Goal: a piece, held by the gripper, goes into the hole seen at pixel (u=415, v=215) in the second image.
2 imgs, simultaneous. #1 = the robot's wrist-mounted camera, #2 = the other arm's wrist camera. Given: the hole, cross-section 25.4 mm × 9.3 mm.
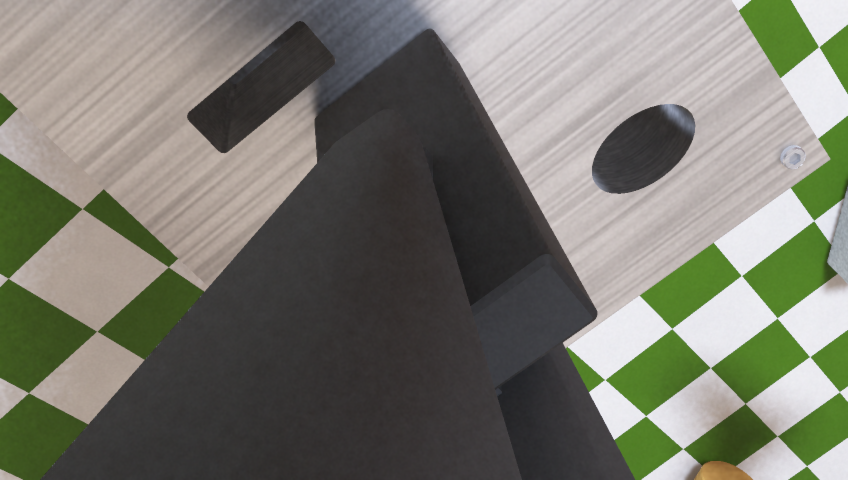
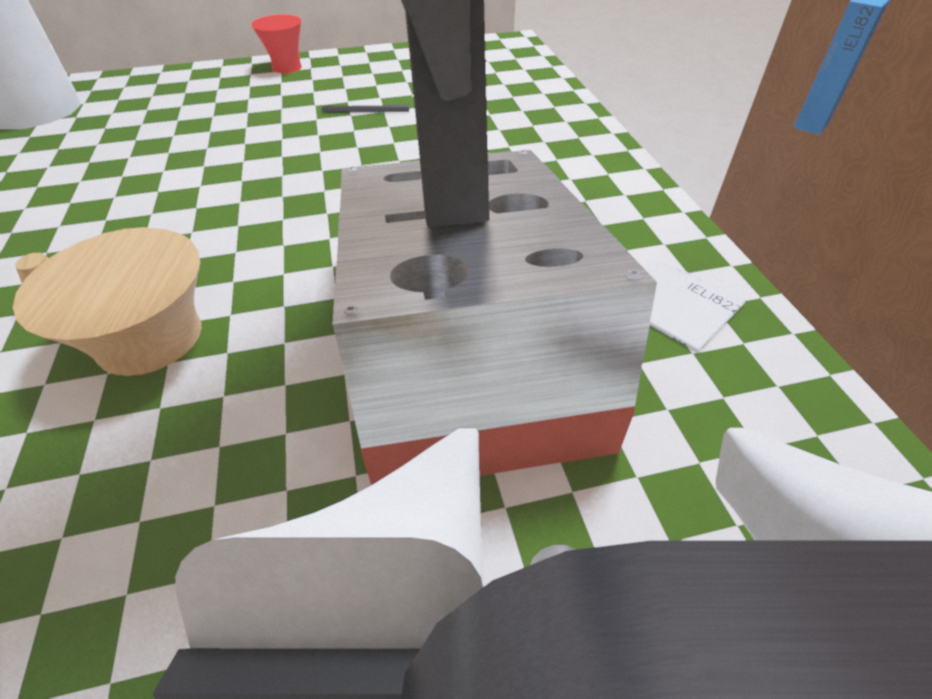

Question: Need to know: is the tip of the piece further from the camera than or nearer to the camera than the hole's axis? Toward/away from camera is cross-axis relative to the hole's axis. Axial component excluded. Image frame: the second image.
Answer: nearer

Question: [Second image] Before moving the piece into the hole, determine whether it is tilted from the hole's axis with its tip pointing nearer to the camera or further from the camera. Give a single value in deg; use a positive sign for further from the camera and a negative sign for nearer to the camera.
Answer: 0

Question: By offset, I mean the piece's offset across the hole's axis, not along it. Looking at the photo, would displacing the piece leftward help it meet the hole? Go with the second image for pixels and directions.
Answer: Yes

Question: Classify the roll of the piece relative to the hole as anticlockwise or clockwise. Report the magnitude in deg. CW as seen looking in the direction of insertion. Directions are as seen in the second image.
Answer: clockwise, 1 degree
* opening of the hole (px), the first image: (260, 88)
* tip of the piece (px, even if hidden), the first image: (386, 92)
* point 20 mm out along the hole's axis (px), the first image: (258, 129)
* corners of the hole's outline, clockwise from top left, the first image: (184, 115), (300, 18), (338, 61), (223, 155)
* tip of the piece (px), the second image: (457, 221)
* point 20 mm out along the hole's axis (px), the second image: (410, 167)
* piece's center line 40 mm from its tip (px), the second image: (450, 114)
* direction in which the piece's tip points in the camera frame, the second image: [0.05, 0.81, 0.58]
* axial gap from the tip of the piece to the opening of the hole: 1.3 mm
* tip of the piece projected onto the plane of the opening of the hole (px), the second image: (457, 224)
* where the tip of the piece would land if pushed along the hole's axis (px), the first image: (386, 90)
